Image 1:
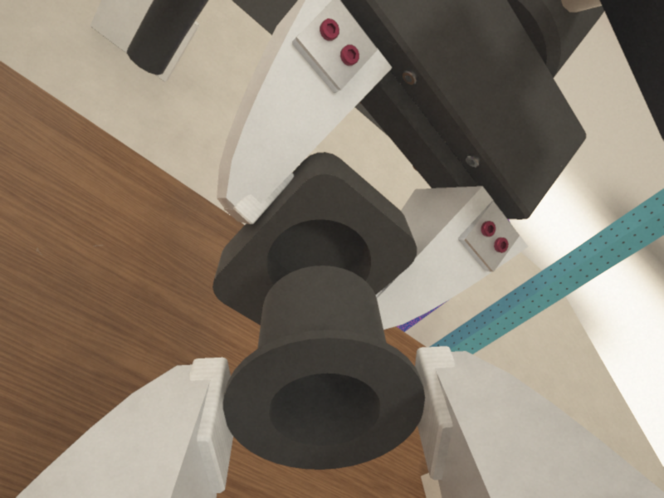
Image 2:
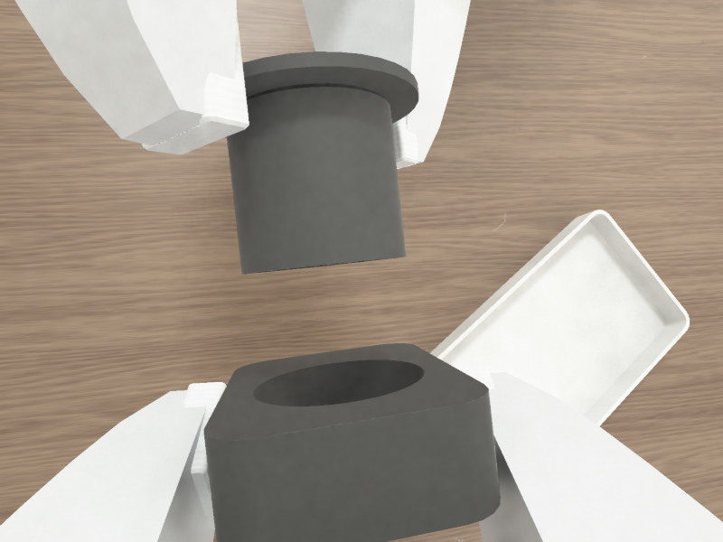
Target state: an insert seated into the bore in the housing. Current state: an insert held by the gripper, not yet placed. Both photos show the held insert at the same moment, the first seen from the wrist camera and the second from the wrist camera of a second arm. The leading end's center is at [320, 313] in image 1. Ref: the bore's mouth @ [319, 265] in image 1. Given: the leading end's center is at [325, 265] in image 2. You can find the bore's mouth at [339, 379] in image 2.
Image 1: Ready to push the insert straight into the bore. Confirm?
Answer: Yes. It's lined up and straight, so guide it straight in.
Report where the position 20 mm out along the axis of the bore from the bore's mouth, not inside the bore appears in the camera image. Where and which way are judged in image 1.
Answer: [321, 310]
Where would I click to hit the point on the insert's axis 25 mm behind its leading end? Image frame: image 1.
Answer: [324, 394]
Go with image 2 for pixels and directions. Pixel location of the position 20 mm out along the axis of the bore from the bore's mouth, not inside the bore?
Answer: [326, 267]
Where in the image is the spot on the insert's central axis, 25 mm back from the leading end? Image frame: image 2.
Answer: [309, 125]
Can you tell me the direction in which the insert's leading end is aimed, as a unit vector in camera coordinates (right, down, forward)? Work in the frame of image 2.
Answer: [0.11, 0.99, 0.01]
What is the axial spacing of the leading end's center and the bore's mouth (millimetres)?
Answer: 20.4 mm
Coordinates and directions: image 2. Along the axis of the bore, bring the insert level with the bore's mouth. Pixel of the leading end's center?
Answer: [338, 378]
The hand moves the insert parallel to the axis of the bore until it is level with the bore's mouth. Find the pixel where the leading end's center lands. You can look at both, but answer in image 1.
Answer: [318, 266]
